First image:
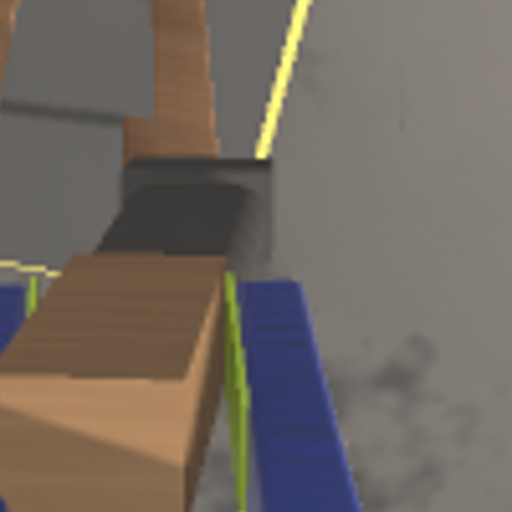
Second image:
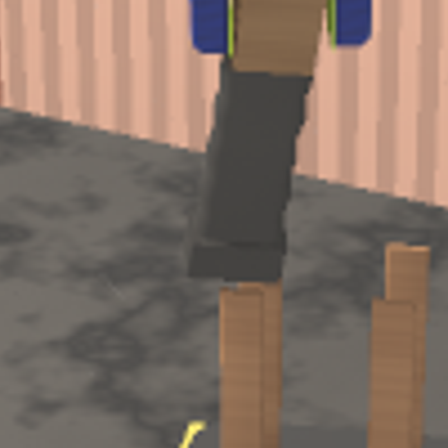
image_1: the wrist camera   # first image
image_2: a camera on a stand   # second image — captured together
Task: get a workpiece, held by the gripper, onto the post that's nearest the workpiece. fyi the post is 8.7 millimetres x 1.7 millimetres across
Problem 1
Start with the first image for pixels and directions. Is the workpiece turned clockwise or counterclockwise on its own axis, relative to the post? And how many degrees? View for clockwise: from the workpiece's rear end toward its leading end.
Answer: Counterclockwise, 14°
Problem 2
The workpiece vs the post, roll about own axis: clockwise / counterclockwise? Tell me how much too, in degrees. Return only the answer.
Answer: Counterclockwise, 14°
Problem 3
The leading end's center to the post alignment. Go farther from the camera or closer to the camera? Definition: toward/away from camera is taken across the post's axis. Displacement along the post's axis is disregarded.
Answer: Closer
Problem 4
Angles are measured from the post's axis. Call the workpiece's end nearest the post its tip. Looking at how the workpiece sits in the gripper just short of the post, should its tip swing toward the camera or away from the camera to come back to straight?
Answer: Its tip should swing 16° toward the camera.
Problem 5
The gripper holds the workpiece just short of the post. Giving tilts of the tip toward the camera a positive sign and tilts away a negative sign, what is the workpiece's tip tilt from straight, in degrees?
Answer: -16°
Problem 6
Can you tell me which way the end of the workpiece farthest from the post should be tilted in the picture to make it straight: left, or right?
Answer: Right
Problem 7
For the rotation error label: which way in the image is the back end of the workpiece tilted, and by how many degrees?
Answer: Left, 6°
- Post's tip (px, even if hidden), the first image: [186, 168]
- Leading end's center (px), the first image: [202, 201]
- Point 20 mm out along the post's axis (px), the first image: [190, 241]
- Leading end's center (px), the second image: [231, 262]
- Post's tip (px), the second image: [241, 290]
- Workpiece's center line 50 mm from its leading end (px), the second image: [267, 65]
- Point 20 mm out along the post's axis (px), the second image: [241, 200]
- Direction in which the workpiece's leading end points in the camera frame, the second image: [-0.10, 0.66, 0.75]
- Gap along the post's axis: 5 mm
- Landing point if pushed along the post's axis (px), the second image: [231, 285]
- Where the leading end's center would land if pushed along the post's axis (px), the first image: [200, 183]
